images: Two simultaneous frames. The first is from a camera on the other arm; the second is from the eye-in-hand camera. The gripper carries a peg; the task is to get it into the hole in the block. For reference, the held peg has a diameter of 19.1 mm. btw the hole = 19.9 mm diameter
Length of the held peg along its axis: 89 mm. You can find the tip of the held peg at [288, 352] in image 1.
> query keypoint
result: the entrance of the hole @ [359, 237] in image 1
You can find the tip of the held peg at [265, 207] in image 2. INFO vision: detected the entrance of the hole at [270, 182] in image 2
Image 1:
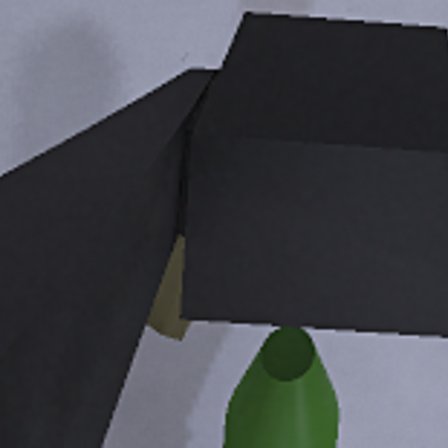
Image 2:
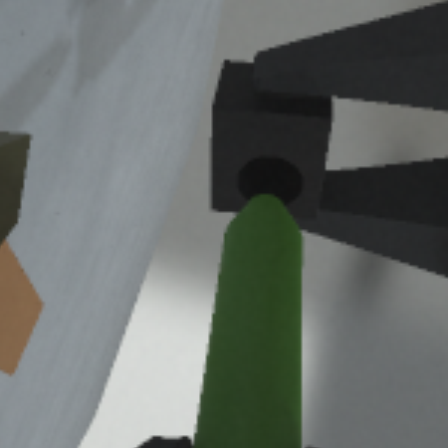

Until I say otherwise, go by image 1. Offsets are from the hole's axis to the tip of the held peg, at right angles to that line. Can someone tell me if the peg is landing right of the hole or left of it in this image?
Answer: It's landing left of it.

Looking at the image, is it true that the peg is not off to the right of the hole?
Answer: Yes

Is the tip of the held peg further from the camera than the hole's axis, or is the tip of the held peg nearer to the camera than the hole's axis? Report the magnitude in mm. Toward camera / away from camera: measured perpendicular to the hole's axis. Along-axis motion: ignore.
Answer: 0 mm
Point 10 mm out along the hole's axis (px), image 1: [354, 293]
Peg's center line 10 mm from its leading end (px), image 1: [283, 407]
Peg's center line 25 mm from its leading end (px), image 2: [260, 282]
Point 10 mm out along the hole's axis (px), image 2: [267, 205]
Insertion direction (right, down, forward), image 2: [0.04, -0.58, 0.81]
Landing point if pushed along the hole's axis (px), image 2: [271, 155]
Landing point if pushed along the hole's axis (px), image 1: [298, 230]
